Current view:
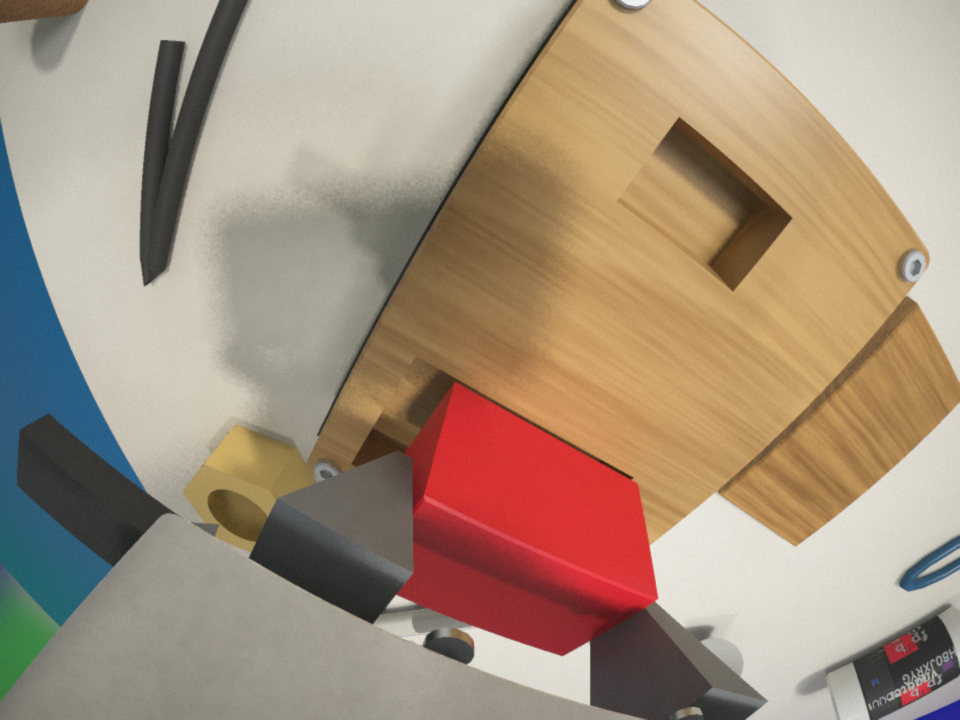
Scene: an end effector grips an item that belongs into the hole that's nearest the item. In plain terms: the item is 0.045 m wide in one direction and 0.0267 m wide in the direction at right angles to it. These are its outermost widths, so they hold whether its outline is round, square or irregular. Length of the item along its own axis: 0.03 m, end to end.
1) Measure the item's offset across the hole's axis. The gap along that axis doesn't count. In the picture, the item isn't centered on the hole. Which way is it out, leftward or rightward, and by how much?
Rightward, 5.8 mm
